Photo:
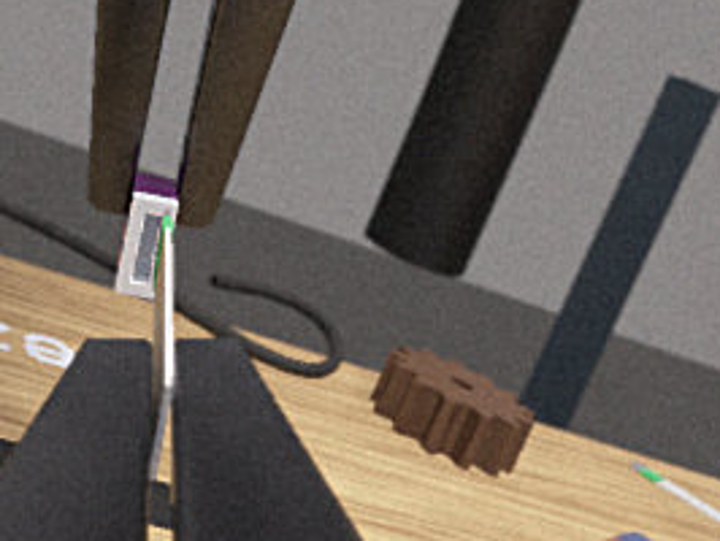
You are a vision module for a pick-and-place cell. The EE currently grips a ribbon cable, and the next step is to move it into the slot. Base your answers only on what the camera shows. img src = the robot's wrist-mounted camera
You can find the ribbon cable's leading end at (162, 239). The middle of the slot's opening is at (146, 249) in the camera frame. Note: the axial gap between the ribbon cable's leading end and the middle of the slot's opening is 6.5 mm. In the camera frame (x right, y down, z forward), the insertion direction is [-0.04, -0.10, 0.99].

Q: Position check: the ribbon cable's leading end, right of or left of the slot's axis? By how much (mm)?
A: 2.4 mm right
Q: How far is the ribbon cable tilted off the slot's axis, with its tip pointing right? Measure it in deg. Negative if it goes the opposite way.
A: +1
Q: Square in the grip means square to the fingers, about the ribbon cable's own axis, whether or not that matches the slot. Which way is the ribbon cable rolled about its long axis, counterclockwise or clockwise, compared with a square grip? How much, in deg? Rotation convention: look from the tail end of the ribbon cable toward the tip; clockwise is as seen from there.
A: 9 degrees clockwise
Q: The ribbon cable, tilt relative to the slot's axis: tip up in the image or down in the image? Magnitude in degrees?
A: 4 degrees up
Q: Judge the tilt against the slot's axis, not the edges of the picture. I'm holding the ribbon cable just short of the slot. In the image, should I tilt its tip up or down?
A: Down
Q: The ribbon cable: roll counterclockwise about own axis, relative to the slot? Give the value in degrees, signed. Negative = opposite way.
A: +2
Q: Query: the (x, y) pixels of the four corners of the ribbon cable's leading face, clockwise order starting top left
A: (164, 208), (172, 209), (161, 270), (153, 268)
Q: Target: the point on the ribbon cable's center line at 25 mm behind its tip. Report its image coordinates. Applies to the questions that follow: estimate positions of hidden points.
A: (162, 299)
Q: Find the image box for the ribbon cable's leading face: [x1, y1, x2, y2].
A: [153, 208, 172, 270]
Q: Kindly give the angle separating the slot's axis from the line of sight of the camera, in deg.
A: 14
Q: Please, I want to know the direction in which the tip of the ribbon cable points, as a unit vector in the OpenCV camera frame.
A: [-0.03, -0.17, 0.99]
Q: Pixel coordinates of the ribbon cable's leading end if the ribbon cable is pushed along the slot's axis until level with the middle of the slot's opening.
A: (162, 229)
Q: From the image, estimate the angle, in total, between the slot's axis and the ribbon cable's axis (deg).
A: 4
